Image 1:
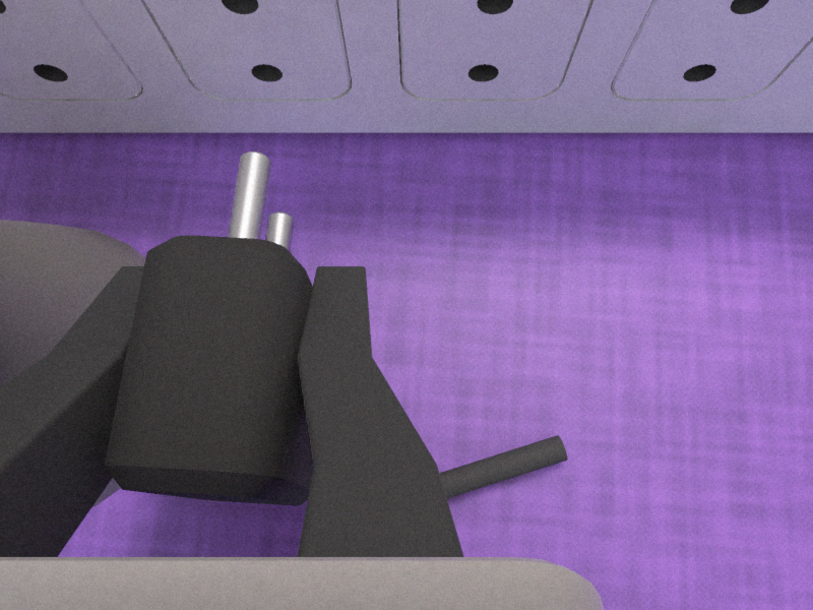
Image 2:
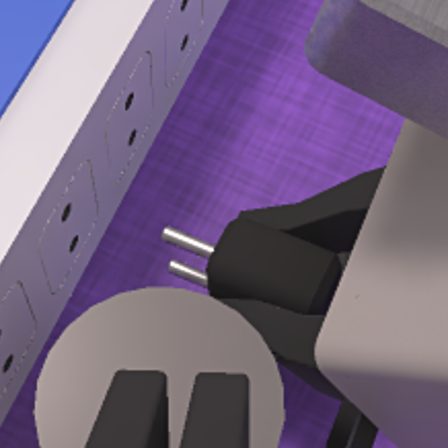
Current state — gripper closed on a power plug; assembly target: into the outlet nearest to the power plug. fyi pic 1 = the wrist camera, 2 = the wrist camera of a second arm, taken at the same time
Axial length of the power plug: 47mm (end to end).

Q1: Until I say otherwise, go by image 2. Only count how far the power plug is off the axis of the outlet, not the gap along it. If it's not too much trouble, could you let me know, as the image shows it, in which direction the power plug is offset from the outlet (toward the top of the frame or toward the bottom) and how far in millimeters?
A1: Toward the top of the frame, 5 mm
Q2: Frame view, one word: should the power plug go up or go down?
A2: down
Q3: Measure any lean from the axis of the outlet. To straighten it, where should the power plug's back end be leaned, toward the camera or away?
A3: It should be leaned away from the camera.
